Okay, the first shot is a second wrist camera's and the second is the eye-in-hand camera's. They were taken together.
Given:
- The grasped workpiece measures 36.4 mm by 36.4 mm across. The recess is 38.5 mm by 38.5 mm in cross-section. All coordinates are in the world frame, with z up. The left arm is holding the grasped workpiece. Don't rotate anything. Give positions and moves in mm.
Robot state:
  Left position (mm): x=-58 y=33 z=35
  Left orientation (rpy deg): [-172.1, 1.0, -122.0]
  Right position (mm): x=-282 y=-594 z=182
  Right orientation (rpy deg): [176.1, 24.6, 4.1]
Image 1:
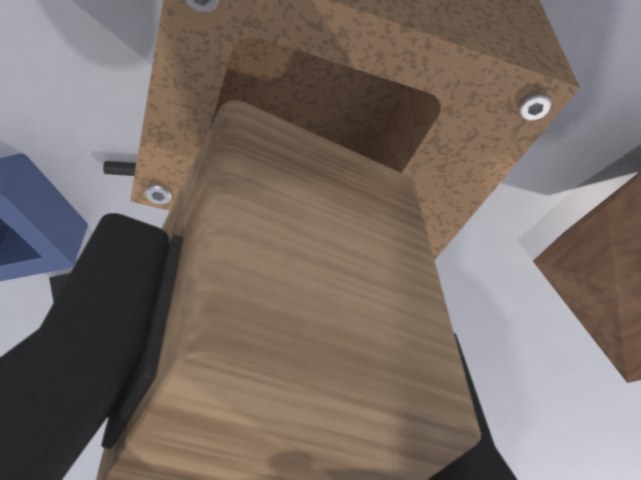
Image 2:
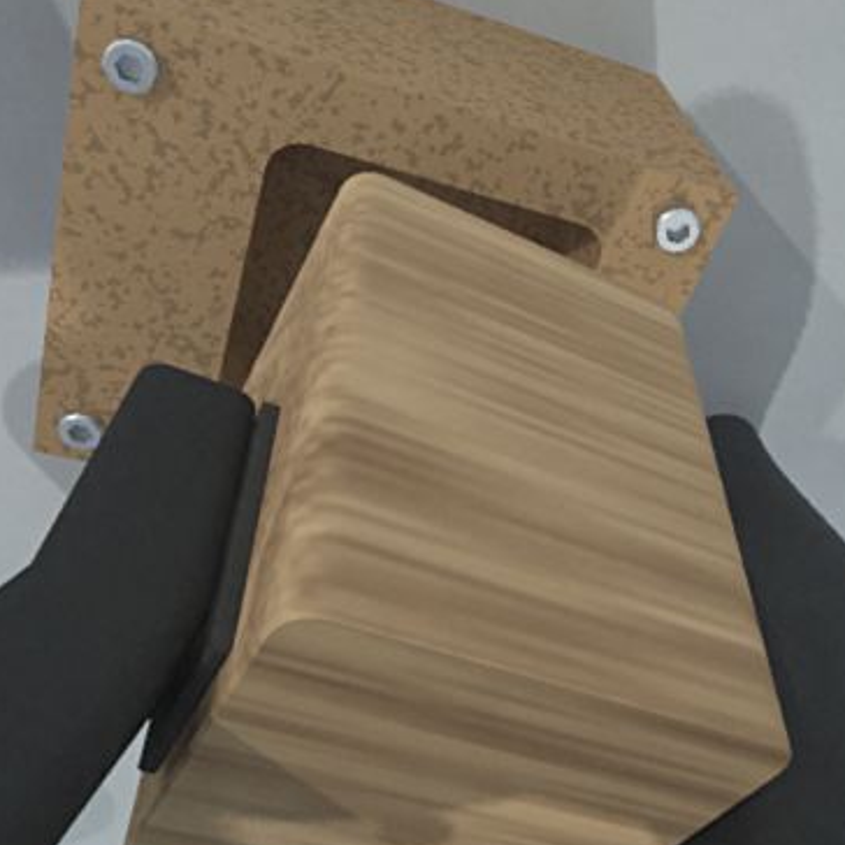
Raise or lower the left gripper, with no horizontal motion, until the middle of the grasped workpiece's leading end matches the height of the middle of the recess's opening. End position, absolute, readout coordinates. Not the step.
x=-58 y=33 z=20
